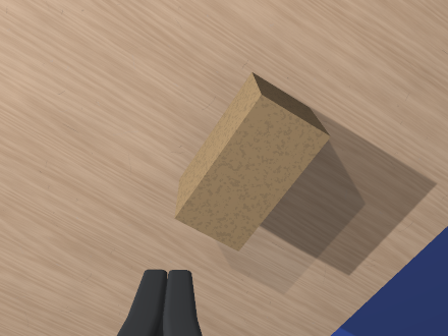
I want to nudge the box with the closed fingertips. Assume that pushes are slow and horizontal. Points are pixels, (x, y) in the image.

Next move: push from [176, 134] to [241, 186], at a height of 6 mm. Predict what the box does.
It slides, and turns counterclockwise by about 50° (seen from above).
